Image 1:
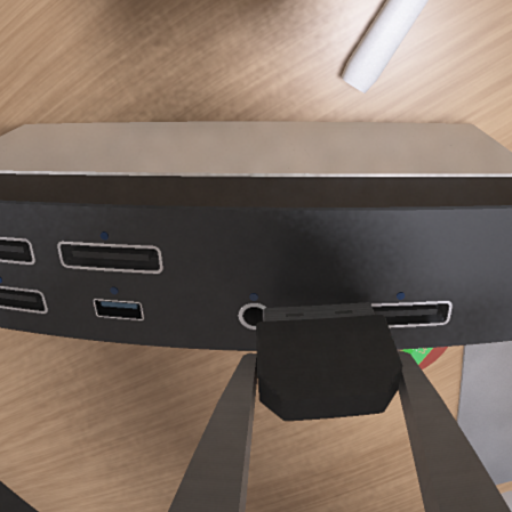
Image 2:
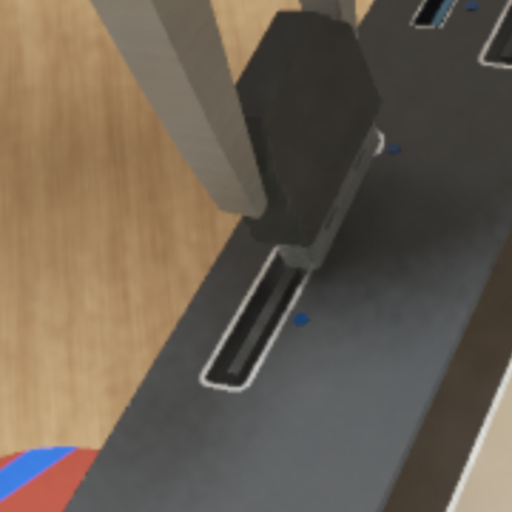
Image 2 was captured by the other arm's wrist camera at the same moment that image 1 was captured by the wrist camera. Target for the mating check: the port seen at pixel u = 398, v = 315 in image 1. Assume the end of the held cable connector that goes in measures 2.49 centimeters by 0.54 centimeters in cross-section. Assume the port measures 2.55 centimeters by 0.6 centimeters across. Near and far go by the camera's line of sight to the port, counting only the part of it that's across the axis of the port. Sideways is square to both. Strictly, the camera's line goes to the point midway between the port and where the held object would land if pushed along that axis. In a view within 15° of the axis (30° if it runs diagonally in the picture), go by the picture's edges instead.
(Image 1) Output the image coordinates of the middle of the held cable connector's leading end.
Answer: x=317, y=314
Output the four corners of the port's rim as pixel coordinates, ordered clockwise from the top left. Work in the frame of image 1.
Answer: x=346, y=306, x=450, y=302, x=446, y=322, x=345, y=326
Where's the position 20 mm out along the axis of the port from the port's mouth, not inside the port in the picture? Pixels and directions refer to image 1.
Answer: x=414, y=368
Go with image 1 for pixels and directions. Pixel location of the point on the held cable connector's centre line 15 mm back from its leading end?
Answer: x=325, y=358
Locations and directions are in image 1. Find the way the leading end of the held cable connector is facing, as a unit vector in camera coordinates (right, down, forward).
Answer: [-0.10, -0.37, 0.93]
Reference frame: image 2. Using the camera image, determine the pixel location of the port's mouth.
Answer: x=262, y=313
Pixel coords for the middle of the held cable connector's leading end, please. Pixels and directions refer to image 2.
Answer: x=335, y=201
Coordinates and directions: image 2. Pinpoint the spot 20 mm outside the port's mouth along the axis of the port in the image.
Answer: x=227, y=212
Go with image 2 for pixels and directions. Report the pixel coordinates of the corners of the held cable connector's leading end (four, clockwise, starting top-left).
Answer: x=349, y=136, x=383, y=139, x=319, y=271, x=284, y=267
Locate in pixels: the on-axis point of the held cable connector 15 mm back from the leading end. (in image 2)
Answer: x=302, y=130
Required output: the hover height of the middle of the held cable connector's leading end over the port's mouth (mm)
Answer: 3.1
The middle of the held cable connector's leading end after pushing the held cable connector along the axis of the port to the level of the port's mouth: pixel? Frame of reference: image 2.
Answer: x=339, y=216
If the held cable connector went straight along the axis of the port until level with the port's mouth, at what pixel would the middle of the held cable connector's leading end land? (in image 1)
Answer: x=316, y=306
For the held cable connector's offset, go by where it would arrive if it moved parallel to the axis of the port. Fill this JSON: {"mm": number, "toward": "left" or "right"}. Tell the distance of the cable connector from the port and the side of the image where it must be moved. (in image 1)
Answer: {"mm": 18.6, "toward": "right"}
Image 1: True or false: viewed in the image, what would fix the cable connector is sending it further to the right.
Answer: True
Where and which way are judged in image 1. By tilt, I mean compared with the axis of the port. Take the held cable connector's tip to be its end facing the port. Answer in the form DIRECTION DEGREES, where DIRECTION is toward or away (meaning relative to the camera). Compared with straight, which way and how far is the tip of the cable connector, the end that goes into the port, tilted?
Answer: toward 5
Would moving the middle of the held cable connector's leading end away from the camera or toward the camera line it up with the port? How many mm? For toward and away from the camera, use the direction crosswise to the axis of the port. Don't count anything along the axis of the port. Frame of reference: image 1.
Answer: 7.0 mm away
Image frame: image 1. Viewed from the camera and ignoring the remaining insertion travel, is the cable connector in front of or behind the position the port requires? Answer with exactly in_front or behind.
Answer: in_front
